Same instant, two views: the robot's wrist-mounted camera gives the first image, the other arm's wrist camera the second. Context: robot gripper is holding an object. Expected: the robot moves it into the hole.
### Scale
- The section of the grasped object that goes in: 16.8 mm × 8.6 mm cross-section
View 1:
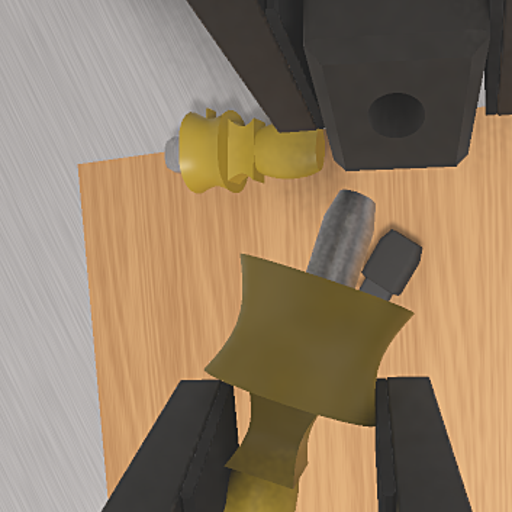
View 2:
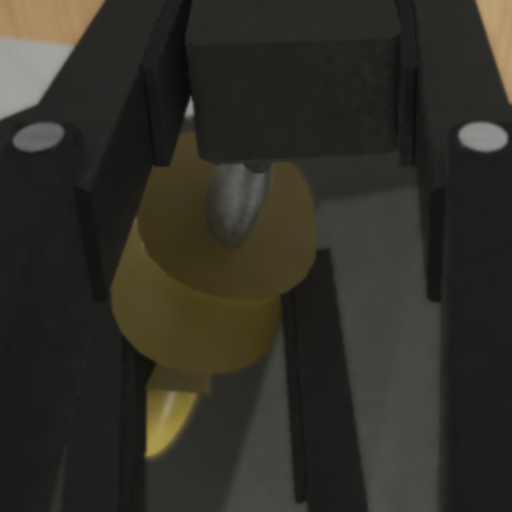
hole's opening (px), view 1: (396, 116)
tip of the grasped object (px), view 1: (357, 198)
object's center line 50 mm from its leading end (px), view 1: (264, 482)
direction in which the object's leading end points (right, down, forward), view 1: [0.32, -0.94, -0.11]
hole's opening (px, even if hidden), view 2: (295, 83)
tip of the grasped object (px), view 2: (255, 144)
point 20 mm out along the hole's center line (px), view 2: (299, 189)
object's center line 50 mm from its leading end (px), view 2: (177, 335)
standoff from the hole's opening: 12 mm
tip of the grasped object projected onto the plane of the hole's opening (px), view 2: (251, 77)
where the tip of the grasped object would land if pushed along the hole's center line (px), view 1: (356, 124)

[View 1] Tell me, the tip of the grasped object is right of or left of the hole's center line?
left

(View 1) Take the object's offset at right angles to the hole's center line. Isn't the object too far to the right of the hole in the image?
No

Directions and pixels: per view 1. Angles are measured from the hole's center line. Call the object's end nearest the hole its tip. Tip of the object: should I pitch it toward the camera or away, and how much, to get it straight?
Away, 8°

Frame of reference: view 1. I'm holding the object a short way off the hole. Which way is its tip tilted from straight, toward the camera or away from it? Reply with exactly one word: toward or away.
toward

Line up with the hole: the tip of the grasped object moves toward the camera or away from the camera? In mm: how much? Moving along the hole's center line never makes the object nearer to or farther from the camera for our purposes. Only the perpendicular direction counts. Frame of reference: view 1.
toward, 2 mm
